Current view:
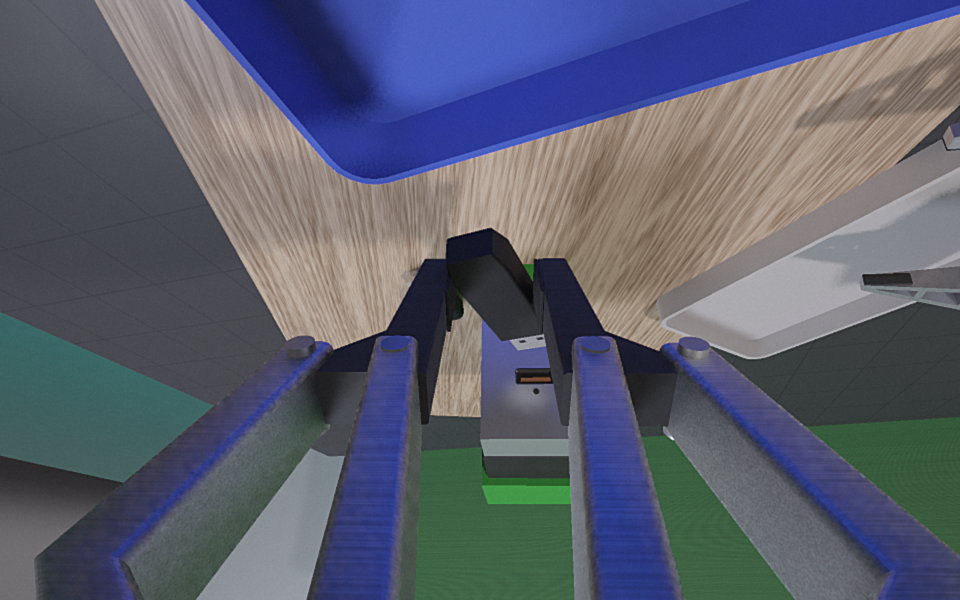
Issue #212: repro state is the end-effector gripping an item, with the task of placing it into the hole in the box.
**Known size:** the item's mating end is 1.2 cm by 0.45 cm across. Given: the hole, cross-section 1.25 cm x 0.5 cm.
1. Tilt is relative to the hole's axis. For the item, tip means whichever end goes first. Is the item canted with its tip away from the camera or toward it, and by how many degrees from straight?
Tip away from the camera, 3°
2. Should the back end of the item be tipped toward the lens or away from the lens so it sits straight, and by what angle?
Away from the lens, 3°
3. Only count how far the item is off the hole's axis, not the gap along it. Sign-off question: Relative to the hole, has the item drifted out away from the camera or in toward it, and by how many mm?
Out away from the camera, 4.0 mm
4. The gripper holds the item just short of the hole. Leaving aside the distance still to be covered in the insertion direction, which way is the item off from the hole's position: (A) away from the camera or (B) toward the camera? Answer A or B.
A
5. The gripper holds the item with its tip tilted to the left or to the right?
The tip is tilted to the right.
